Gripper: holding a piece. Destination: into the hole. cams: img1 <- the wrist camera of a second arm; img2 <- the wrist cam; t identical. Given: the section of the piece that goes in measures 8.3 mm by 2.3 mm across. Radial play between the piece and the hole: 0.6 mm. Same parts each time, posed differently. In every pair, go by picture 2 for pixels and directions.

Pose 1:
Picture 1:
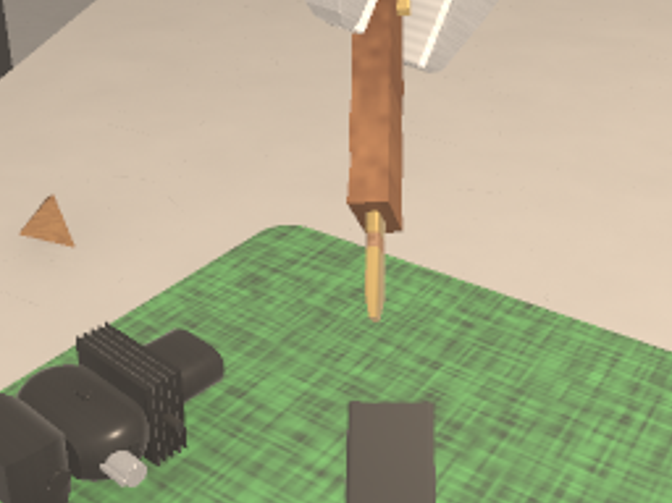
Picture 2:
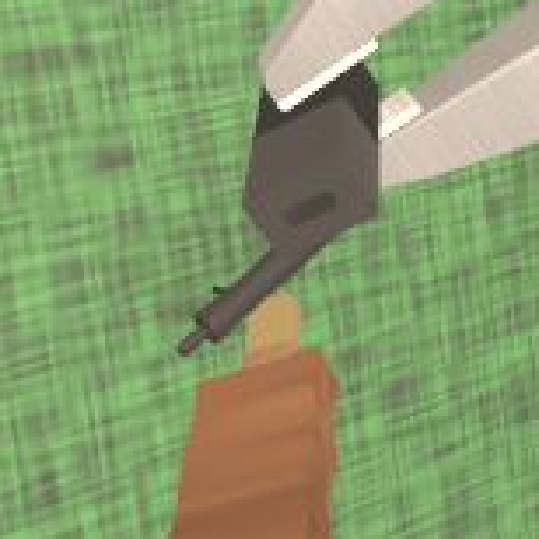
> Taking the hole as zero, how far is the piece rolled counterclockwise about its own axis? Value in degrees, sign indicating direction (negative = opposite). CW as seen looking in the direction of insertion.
-8
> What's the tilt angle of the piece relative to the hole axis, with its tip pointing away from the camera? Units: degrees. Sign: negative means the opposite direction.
0
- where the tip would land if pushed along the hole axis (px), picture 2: [283, 239]

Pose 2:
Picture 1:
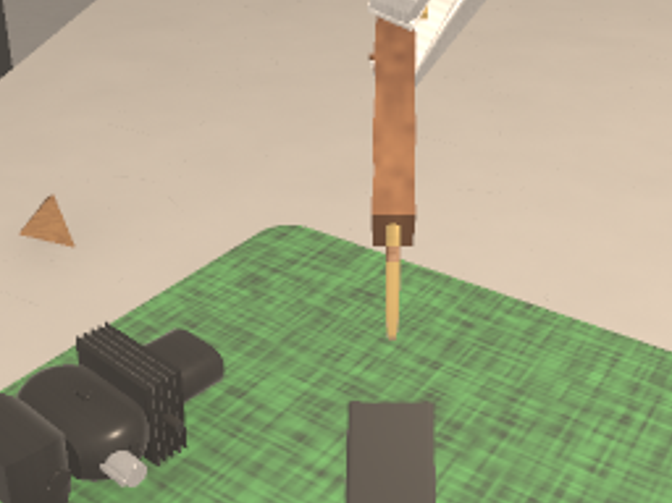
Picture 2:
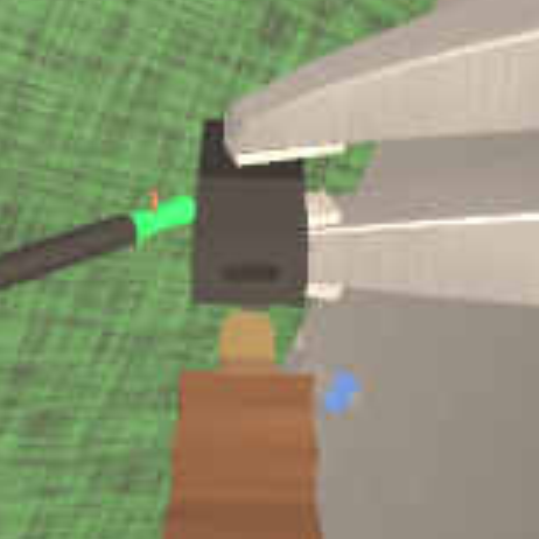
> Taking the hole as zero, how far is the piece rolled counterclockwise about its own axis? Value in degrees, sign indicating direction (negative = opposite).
0
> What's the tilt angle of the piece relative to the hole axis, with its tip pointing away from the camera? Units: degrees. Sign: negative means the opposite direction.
0
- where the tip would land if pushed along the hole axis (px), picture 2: [249, 273]

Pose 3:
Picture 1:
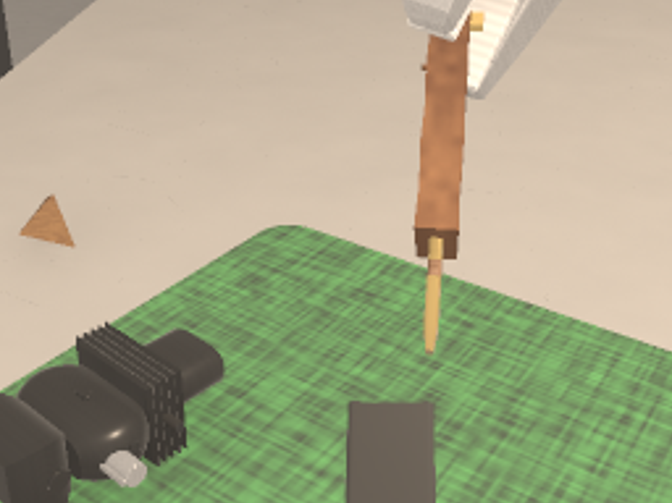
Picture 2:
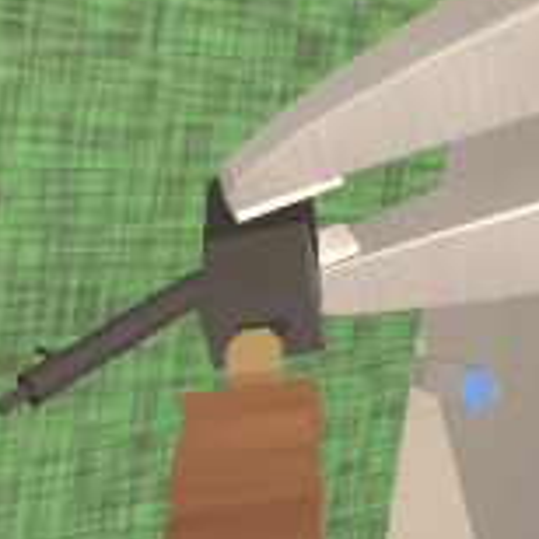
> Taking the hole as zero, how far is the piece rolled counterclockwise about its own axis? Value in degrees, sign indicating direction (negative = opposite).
-3
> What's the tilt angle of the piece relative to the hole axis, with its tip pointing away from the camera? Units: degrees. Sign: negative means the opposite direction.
4
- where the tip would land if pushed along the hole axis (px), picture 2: [255, 299]
